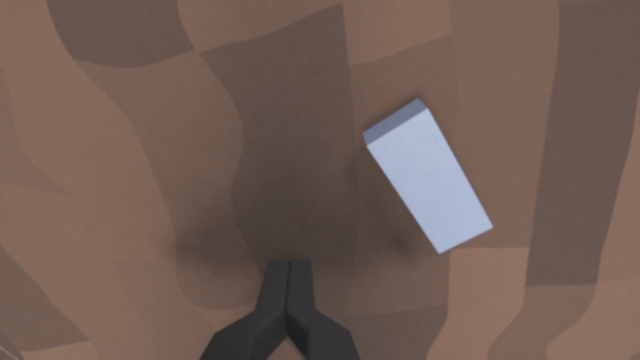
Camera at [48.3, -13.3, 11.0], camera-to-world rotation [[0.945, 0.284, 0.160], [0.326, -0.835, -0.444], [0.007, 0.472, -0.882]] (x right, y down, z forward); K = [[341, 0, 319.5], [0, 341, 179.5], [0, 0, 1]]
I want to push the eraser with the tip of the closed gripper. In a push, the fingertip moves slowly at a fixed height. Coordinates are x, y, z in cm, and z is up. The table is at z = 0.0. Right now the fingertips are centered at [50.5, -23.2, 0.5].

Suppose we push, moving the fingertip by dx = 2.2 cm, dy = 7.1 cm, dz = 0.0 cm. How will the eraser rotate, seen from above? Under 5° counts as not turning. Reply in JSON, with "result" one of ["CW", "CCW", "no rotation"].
{"result": "CW"}
